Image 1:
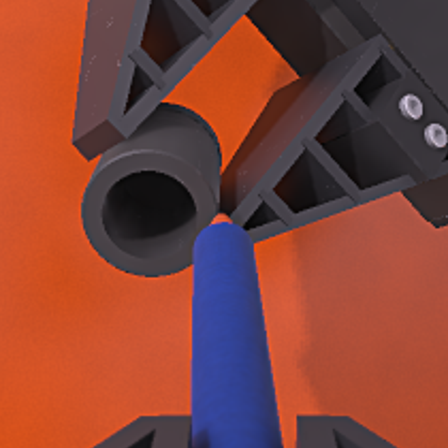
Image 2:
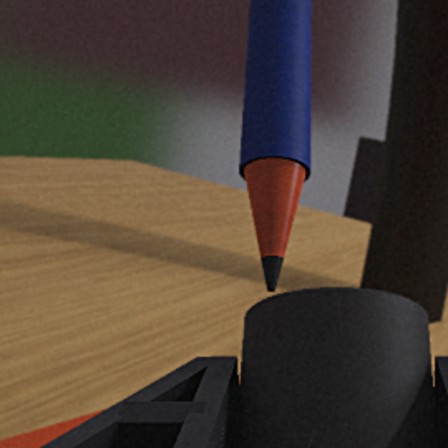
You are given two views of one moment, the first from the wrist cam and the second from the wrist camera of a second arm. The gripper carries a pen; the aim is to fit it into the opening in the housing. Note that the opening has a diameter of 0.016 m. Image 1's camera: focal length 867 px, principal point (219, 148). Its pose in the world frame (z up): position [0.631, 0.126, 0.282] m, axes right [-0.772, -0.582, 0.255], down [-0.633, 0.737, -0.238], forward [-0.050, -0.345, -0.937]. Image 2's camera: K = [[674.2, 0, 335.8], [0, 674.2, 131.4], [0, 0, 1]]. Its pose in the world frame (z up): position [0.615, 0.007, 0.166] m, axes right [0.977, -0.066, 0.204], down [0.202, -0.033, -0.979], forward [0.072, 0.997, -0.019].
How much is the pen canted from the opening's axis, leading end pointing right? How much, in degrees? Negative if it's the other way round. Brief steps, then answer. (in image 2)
Leading end at (271, 290)
30 mm back along its center line: (278, 76)
If it were straight, that would be at (282, 81)
The difference has a component of 4.0 px left
At about 7.26 px/mm, that's 4.0 / 7.26 = 0.6 mm
Its back end leans asin(0.6 / 30) = 1° that way, so its leading end points right
=> 1
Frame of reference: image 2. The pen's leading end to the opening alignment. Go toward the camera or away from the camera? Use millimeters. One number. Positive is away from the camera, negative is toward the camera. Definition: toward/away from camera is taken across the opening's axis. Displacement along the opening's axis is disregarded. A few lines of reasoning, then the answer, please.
Image 2: leading end at (271, 290), opening at (336, 317)
Image 1: leading end at (221, 213), opening at (149, 215)
Let g be the gap along the axis, d the offset away from image 2's camera, and s the offset to the right in image 2
s ≈ -7.9 mm
In image 2 it looks 3.0 mm out along the axis: 0.95 g - 0.3 d - 0.01 s = 3.0
In image 1 it looks -3.3 mm out along the axis: 0.39 g + 0.79 d - 0.47 s = -3.3
Solving: g = 0.2 mm, d = -9.0 mm
=> 9.0
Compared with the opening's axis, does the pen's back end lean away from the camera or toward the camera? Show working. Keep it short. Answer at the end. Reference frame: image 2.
Leading end at (271, 290)
30 mm back along its center line: (278, 76)
If it were straight, that would be at (282, 81)
The difference has a component of 5.6 px toward the camera
At about 4.4 px/mm, that's 5.6 / 4.4 = 1.3 mm
Its back end leans asin(1.3 / 30) = 2° that way, so its leading end points away from the camera
=> toward
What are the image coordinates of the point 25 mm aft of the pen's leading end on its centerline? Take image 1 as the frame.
(225, 279)
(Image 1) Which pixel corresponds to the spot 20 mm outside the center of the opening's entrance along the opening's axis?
(135, 268)
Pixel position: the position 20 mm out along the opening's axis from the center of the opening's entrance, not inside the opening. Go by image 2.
(336, 178)
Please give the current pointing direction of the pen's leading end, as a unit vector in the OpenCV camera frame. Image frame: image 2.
[0.02, 0.86, -0.50]
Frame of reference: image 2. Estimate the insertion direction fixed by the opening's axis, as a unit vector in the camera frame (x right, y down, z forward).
[0.00, 0.84, -0.54]
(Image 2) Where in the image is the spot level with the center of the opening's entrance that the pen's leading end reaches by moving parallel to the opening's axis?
(271, 292)
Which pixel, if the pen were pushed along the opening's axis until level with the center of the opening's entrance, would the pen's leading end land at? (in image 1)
(221, 212)
